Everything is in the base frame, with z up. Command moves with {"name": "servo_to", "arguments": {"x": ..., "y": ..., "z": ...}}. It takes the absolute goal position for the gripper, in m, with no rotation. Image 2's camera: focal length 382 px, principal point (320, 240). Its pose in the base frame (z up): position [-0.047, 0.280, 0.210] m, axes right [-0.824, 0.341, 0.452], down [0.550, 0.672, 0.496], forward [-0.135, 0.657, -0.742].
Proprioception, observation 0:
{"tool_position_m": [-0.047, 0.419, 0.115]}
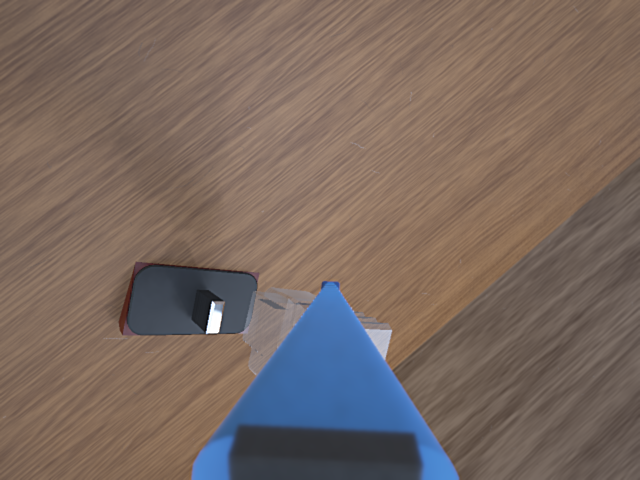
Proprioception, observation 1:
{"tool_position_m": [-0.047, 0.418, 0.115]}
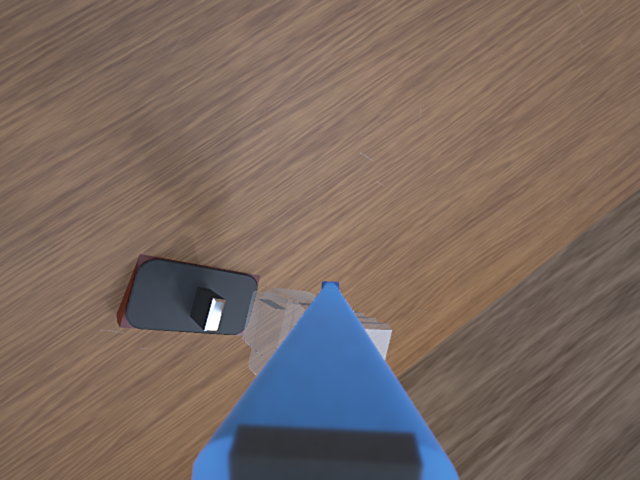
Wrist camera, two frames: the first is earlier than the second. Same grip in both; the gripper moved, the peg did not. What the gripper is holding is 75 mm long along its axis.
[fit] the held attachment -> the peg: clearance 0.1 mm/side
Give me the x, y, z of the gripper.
[-0.047, 0.418, 0.115]

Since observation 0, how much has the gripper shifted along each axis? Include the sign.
[0.000, -0.001, 0.000]
